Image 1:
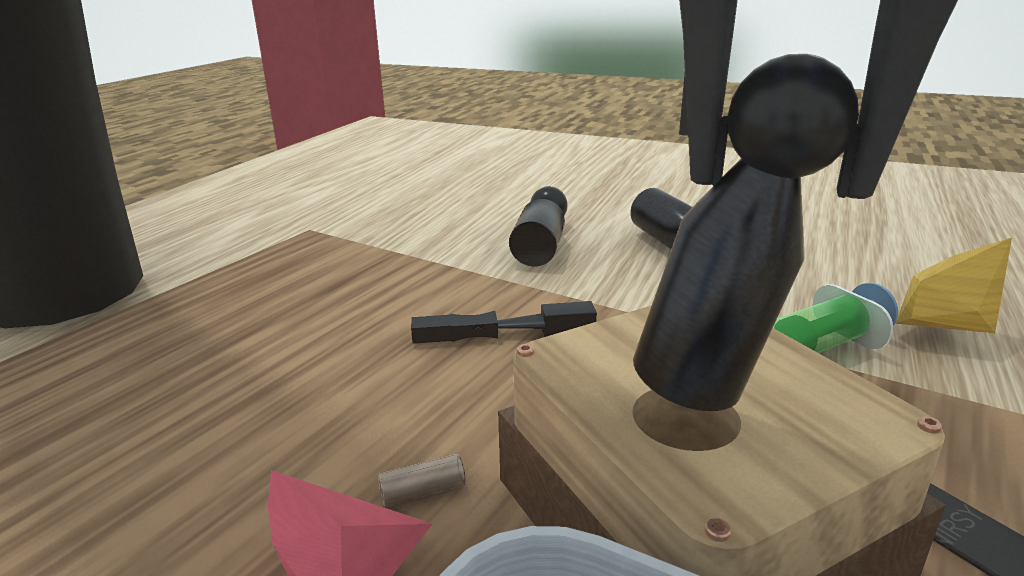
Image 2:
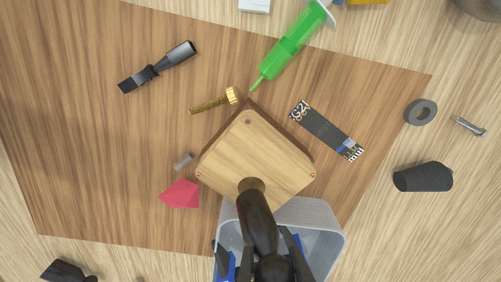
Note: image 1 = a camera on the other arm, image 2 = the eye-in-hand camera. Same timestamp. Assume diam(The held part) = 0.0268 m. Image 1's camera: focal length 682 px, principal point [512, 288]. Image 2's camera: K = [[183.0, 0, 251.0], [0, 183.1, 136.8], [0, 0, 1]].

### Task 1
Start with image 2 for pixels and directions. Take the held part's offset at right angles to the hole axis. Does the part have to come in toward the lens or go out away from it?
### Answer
in
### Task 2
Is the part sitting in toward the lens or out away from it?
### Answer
out
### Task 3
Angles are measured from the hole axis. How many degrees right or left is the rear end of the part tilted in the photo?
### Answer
12.6° right.
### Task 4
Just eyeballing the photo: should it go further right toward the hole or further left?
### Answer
It should go further right.
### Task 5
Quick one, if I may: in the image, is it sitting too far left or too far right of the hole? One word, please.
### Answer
left
